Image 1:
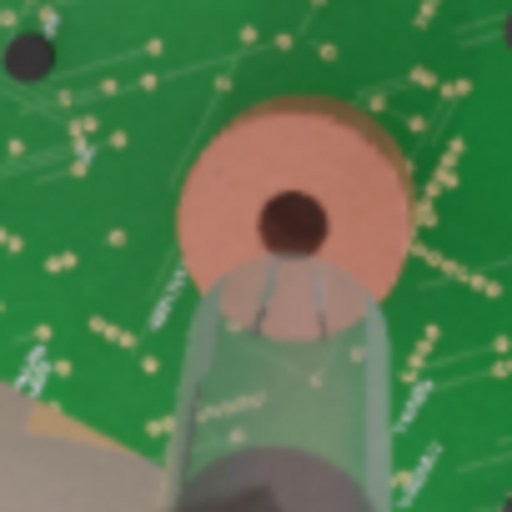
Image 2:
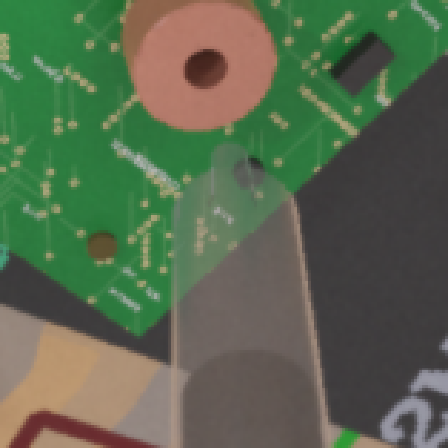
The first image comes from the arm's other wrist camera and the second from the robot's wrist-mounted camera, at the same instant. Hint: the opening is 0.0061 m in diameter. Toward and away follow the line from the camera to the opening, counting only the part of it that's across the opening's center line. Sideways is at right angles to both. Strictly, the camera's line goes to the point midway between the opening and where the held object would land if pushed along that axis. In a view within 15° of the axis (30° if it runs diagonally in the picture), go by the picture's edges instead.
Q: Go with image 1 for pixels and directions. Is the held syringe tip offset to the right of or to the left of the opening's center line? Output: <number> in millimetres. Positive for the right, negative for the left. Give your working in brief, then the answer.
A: Tip at (293, 279), opening at (292, 226)
Gap along the axis ≈ 19.2 mm
Pushed straight in, it lands at (316, 232)
Its miss has a component of 23.5 px to the right
Scale that way ≈ 11.71 px/mm
Offset = 23.5 / 11.71 = 2.0 mm
Answer: 2.0
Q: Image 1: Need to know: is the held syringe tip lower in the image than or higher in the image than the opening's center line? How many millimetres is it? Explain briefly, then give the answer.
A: Tip at (293, 279), opening at (292, 226)
Gap along the axis ≈ 19.2 mm
Pushed straight in, it lands at (316, 232)
Its miss has a component of 5.6 px toward the bottom of the picture
Scale that way ≈ 11.62 px/mm
Offset = 5.6 / 11.62 = 0.5 mm
Answer: lower, 0.5 mm
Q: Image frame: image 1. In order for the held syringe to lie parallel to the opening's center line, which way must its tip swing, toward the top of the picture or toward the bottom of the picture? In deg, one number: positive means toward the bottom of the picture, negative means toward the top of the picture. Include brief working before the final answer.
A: Tip at (293, 279)
30 mm back along its center line: (279, 455)
If it were straight, that would be at (247, 379)
The difference has a component of 77.9 px toward the bottom of the picture
At about 15.29 px/mm, that's 77.9 / 15.29 = 5.1 mm
Its back end leans asin(5.1 / 30) = 10° that way, so its tip points toward the top of the picture
Answer: 10
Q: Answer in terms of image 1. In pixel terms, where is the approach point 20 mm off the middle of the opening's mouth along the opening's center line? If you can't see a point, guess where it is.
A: (266, 275)
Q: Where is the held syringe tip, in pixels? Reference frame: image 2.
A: (229, 157)
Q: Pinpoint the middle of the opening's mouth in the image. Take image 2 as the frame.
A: (205, 69)
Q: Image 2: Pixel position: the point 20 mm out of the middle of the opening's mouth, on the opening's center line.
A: (240, 147)
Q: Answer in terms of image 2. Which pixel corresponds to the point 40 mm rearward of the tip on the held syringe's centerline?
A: (247, 389)
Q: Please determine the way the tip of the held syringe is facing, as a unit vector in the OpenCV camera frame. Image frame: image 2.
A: [0.01, -0.45, 0.89]
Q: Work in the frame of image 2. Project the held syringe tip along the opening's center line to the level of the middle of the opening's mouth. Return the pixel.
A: (198, 81)
